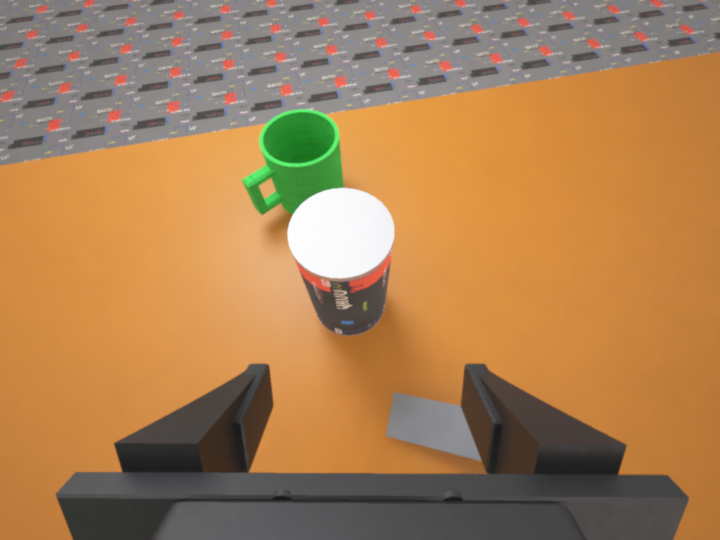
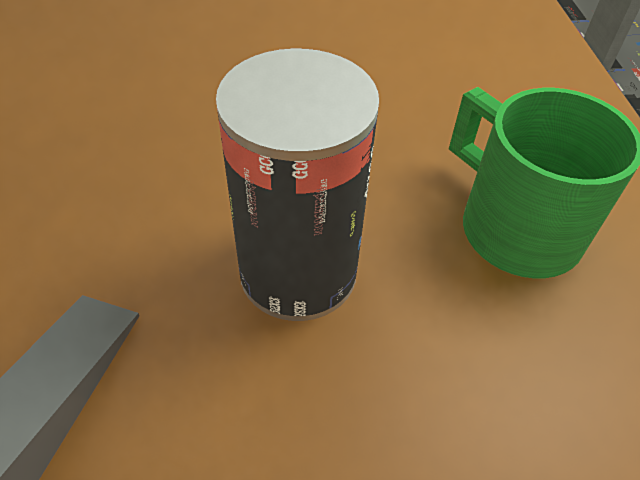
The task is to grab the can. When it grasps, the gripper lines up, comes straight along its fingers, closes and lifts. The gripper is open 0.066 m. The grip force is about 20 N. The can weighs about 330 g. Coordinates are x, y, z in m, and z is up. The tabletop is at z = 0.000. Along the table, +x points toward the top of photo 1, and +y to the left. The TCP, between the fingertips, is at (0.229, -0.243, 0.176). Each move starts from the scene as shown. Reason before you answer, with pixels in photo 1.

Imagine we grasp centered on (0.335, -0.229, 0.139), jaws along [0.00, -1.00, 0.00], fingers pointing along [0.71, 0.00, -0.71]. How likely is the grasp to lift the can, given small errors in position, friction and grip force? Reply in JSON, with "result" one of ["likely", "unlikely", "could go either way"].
Open fingertips: (285, 206) and (398, 205)
Their height above the table: 0.139 m
Way in: clear.
Between the pads: nothing. They close 0.016 m short of it.
Answer: {"result": "unlikely"}

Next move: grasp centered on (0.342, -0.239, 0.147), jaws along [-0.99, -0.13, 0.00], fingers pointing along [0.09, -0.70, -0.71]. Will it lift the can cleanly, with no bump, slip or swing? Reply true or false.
Open fingertips: (351, 146) and (366, 235)
Their height above the table: 0.147 m
Way in: clear.
Between the pads: nothing. They close 0.028 m to the side of it.
Answer: false

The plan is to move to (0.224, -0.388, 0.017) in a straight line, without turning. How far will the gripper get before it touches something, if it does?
Path of the gripper's tip: (366, 385) to (560, 422)
Height above the table: 0.176 m to 0.017 m
After 0.197 m, a finger hits the wedge at (504, 431).
Answer: About 0.197 m

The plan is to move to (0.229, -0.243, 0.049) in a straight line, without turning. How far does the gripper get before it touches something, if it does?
Path of the gripper's tip: (366, 385) to (366, 413)
Height above the table: 0.176 m to 0.049 m
Nothing is in the way.
Answer: All the way
